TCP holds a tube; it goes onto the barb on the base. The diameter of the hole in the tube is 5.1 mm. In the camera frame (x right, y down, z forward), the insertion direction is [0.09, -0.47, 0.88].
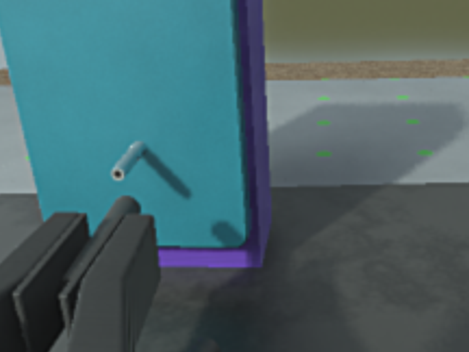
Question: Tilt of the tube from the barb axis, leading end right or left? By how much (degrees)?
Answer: Unclear from this view: probably between 7° left and 32° right. A closer look or another angle would help.
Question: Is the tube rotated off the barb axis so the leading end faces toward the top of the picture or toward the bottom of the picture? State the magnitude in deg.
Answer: Can't tell exactly from this view: somewhere between 6° up and 33° down. I'd look again from closer, or from another side.
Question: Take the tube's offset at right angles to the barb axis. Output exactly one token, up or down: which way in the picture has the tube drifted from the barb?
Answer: down
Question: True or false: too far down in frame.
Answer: True
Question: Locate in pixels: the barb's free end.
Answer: (117, 174)
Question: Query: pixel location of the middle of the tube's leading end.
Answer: (127, 207)
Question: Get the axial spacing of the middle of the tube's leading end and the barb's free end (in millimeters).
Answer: 9.2 mm
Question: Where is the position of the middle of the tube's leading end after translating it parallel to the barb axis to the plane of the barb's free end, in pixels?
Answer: (137, 194)
